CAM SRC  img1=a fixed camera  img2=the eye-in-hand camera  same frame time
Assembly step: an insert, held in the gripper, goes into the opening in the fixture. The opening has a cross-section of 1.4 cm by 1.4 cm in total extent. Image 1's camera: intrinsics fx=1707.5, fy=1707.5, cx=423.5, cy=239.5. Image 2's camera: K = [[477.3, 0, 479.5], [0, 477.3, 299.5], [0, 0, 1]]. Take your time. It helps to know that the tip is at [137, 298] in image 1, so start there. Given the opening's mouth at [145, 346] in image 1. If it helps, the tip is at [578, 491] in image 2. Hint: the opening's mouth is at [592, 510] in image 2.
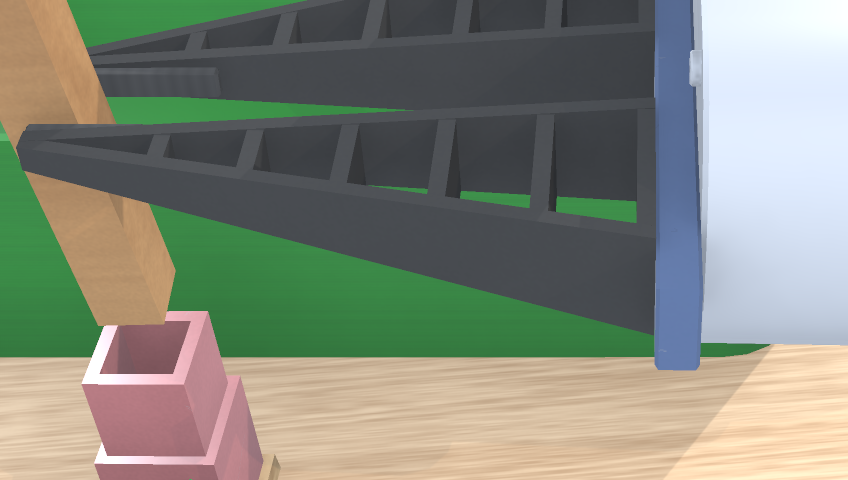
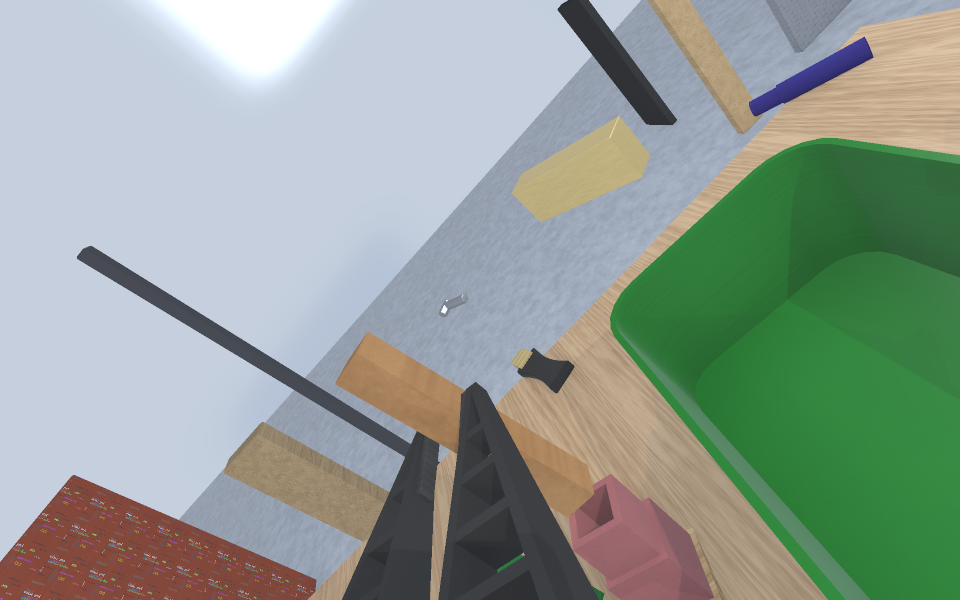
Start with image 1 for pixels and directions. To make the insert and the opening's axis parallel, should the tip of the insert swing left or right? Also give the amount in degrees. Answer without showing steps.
Left, 4°
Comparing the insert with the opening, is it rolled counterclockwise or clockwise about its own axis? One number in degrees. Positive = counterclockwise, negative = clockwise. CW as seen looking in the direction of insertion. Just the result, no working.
2
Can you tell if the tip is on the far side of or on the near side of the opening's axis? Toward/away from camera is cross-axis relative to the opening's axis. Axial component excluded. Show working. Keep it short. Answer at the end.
Image 1: tip at [137, 298], opening at [145, 346]
Image 2: tip at [578, 491], opening at [592, 510]
Let g be the gap along the axis, d the offset away from image 1's camera, and s the offset to the right in image 1
s ≈ 1.2 mm
In image 1 it looks 8.7 mm out along the axis: 0.76 g + 0.65 d = 8.7
In image 2 it looks -1.9 mm across the axis (down is positive): -1.0 d + 0.09 s = -1.9
Solving: g = 9.7 mm, d = 2.0 mm
Answer: Far side
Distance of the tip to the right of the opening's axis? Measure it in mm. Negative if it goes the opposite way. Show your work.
Tip at [137, 298], opening at [145, 346]
Gap along the axis ≈ 9.8 mm
Pushed straight in, it lands at [150, 337]
Its miss has a component of 6.8 px right
Scale that way ≈ 5.5 px/mm
Offset = 6.8 / 5.5 = 1.2 mm
Answer: 1.2
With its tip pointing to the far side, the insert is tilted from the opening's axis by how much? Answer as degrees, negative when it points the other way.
9
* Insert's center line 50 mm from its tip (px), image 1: [53, 106]
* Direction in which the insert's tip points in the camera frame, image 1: [0.14, 0.64, 0.76]
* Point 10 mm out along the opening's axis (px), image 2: [572, 493]
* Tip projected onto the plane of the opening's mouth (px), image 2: [598, 507]
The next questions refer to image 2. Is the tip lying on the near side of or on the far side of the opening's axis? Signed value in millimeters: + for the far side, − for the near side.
-1.4
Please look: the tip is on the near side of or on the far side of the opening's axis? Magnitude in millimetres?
Near side, 1.4 mm
